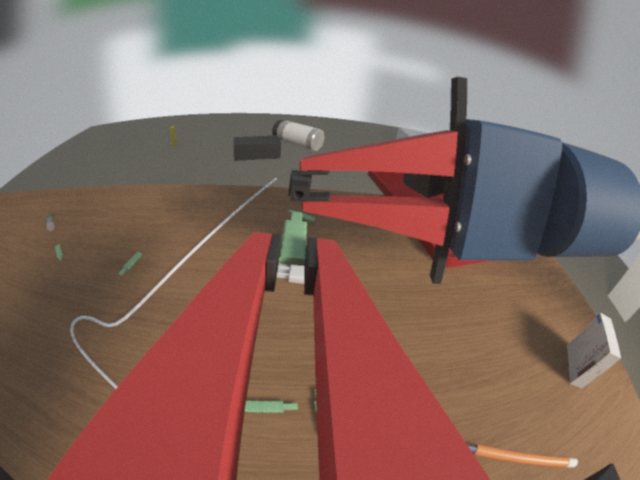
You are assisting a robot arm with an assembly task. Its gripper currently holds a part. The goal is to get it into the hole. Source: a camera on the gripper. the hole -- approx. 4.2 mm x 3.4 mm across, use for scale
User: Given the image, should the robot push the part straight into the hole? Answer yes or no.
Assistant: Yes. It's lined up and straight, so slide it straight in.
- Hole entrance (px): (299, 193)
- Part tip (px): (296, 214)
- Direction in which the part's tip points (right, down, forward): [-0.05, -0.47, 0.88]
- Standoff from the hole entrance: 23.6 mm
